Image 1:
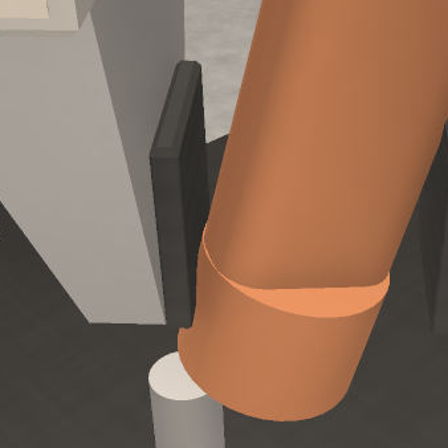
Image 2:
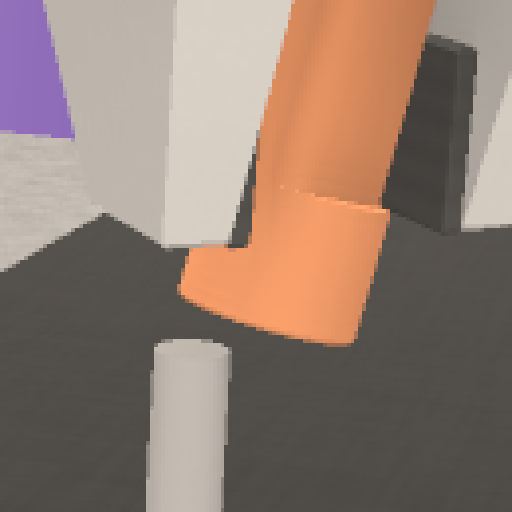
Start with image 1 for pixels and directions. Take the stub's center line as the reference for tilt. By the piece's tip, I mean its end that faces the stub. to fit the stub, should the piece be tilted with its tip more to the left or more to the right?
right

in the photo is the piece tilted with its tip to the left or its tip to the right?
left

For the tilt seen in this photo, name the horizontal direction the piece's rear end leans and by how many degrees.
Right, 14°

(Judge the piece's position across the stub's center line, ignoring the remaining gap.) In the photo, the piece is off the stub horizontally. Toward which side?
The right side

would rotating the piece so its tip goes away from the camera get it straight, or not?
no

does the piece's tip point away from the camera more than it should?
yes
